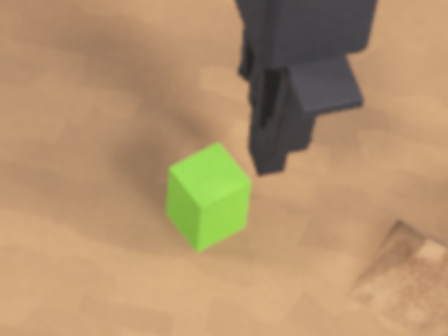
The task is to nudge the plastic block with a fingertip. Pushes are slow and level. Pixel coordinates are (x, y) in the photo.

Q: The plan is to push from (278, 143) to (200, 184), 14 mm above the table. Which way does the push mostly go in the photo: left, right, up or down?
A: left

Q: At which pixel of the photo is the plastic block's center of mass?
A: (207, 198)

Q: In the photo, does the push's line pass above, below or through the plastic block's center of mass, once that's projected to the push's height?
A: Above it

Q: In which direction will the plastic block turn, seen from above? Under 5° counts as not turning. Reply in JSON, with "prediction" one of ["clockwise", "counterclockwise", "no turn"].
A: {"prediction": "counterclockwise"}
